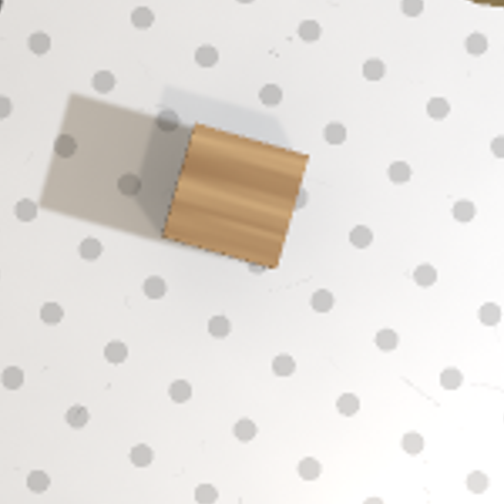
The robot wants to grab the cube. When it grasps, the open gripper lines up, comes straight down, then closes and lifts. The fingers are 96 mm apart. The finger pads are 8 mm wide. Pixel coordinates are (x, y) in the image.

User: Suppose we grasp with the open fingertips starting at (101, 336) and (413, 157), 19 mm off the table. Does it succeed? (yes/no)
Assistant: no
